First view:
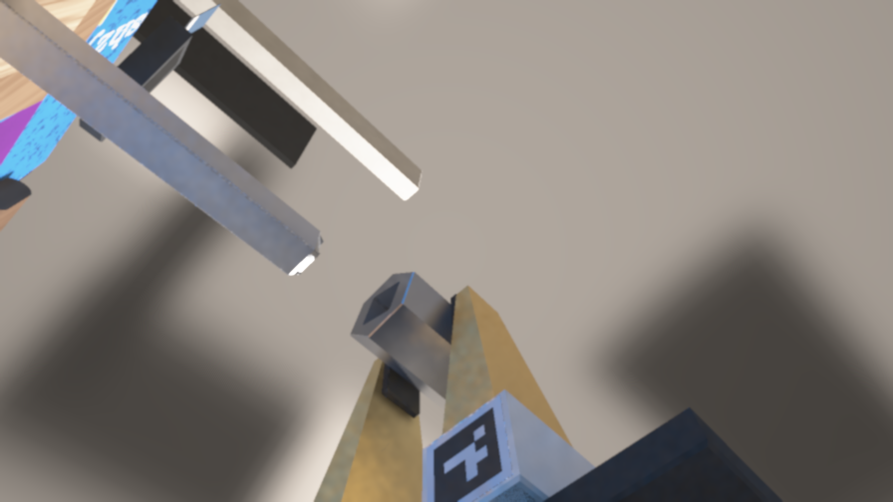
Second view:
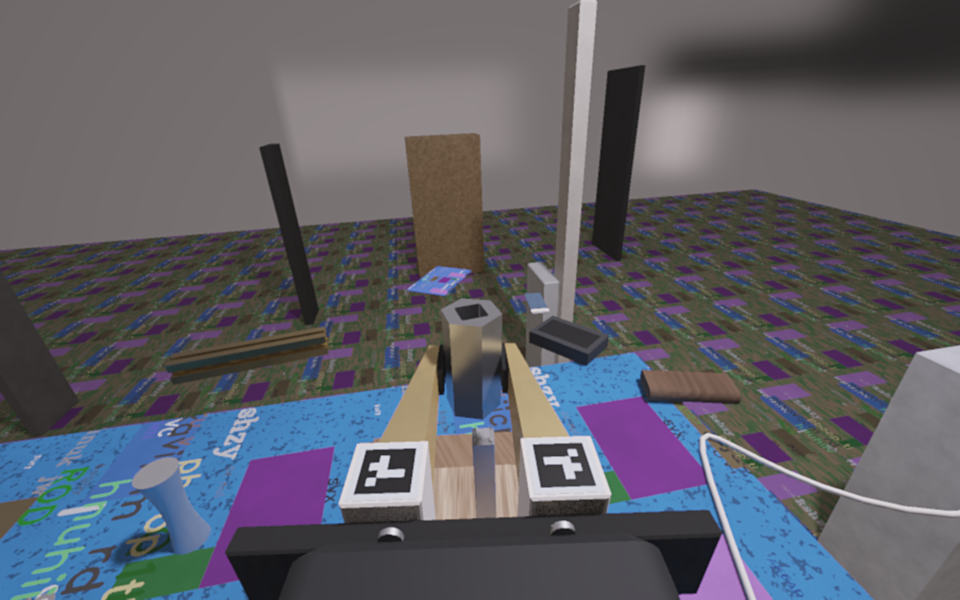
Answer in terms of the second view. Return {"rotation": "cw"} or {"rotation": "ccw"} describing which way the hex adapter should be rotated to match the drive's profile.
{"rotation": "cw"}

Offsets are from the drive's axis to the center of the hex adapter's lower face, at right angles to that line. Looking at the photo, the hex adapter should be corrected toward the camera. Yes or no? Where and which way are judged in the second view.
No

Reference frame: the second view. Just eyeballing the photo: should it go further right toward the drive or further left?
It should go further right.
